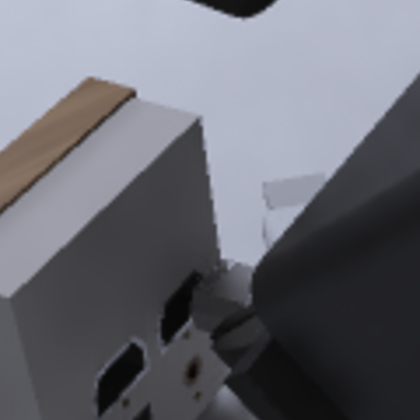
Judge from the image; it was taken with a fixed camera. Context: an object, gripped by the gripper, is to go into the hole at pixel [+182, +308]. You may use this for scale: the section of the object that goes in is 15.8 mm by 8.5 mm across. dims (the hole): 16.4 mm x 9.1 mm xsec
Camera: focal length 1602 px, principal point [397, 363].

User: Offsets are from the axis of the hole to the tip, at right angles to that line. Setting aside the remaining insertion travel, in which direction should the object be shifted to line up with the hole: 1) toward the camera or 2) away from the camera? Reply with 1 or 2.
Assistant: 1

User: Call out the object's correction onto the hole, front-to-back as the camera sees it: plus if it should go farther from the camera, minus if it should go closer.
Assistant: -4.5 mm

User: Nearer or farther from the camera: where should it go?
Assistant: nearer

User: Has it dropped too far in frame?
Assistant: No

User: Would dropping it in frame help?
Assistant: Yes

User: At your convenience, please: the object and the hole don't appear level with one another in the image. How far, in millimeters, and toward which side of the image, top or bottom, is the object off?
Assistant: Toward the top, 5.4 mm
